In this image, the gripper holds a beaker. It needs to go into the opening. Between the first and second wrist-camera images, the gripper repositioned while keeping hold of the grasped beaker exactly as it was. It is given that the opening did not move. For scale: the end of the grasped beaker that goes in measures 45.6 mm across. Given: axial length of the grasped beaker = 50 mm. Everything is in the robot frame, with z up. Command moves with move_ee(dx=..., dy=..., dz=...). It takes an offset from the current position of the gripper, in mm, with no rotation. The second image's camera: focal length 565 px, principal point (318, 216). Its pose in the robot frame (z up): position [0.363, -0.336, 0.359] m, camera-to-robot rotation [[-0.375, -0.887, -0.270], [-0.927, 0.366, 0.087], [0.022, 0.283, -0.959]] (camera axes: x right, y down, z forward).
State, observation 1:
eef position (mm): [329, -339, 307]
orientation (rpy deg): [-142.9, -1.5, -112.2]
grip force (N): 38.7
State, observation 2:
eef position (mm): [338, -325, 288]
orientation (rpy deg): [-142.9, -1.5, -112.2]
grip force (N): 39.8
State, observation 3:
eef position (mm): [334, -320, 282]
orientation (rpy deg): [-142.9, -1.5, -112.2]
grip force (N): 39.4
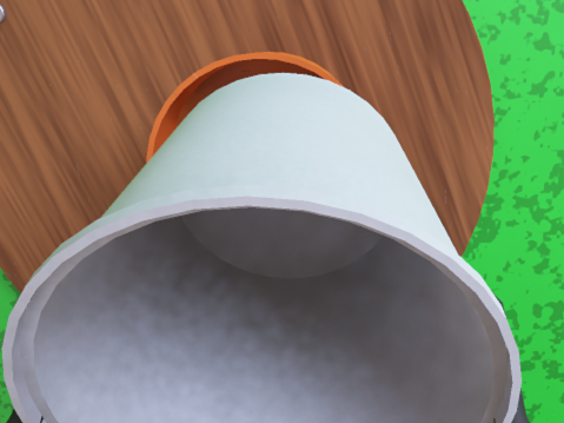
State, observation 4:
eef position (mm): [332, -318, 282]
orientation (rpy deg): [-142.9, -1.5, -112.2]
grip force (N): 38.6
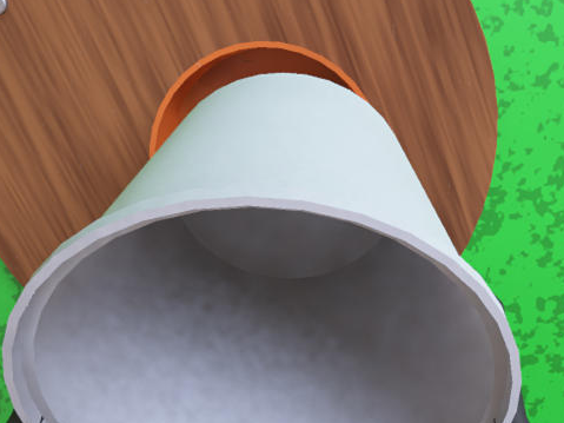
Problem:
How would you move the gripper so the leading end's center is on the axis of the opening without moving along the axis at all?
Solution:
move_ee(dx=2, dy=5, dz=0)

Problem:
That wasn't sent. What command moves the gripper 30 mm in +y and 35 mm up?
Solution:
move_ee(dx=0, dy=30, dz=35)
